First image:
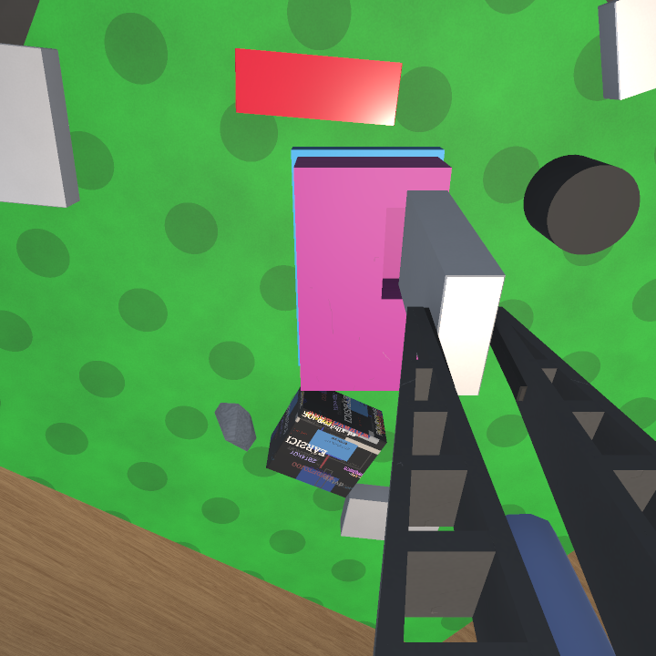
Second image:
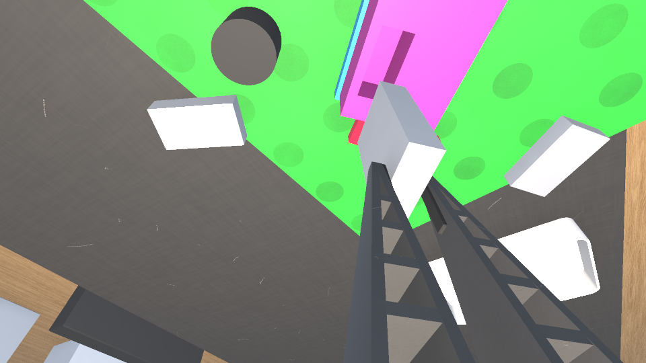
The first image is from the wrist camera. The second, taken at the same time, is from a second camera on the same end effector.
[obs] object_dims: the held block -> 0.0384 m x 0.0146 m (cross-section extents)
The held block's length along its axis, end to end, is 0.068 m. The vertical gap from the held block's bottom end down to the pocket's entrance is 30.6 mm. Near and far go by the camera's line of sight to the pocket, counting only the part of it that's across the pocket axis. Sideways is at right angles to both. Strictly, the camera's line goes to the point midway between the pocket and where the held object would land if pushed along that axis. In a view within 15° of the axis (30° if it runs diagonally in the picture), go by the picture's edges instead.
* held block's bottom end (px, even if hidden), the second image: (380, 115)
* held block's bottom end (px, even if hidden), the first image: (421, 239)
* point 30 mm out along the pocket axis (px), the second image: (392, 87)
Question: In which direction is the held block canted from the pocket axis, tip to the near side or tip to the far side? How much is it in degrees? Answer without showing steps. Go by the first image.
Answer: near side, 4°
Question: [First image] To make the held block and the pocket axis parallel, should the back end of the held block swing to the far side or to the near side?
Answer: near side
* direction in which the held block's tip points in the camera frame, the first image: [0.00, -0.55, 0.84]
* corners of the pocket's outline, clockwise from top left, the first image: (386, 207), (432, 207), (423, 299), (381, 299)
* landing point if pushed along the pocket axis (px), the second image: (374, 92)
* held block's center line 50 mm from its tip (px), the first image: (449, 305)
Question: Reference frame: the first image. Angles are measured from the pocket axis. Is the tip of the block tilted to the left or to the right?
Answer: The tip is tilted to the right.
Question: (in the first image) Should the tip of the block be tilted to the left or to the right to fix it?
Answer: The tip should be tilted to the left.
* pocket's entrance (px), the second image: (384, 66)
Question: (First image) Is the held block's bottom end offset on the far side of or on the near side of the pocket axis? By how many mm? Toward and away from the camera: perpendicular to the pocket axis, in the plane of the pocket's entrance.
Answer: near side, 15.0 mm
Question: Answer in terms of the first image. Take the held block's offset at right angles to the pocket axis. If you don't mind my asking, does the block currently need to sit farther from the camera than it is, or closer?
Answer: farther
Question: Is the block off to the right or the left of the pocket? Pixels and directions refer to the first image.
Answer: It's off to the right.
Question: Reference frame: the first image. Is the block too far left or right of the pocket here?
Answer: right
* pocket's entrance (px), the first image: (405, 255)
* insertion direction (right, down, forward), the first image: [0.00, -0.47, 0.88]
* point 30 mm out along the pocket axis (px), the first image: (416, 280)
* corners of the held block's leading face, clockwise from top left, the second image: (380, 81), (404, 87), (379, 146), (358, 141)
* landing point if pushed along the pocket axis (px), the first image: (409, 218)
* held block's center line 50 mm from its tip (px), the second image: (397, 163)
